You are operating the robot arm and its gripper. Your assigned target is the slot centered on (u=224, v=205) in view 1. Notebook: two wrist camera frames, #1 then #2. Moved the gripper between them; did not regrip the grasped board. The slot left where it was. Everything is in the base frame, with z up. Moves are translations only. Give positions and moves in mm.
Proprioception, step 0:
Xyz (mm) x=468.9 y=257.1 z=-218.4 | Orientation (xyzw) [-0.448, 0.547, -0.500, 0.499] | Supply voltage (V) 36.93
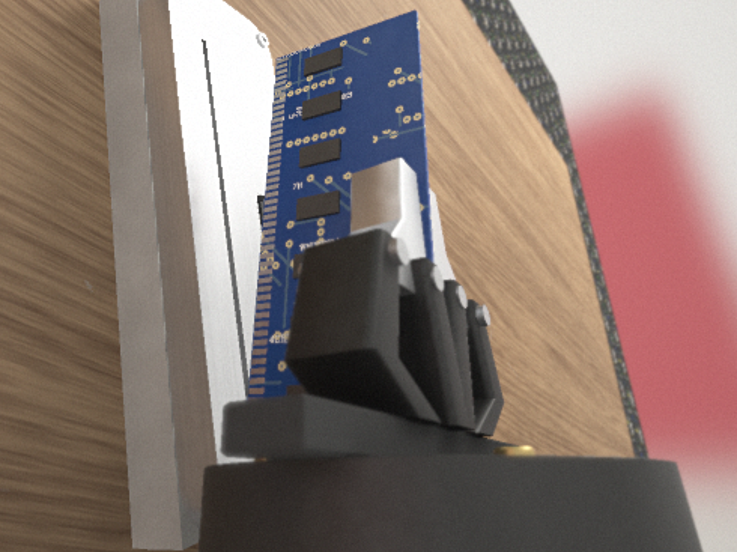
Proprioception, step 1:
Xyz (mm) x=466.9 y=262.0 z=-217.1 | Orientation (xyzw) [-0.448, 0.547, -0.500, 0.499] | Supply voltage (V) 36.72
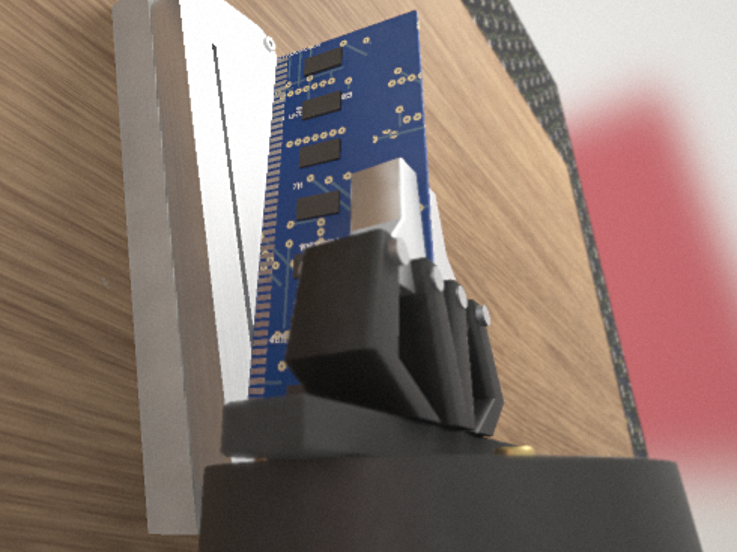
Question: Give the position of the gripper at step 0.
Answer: x=468.9 y=257.1 z=-218.4
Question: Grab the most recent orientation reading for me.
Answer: [-0.448, 0.547, -0.500, 0.499]
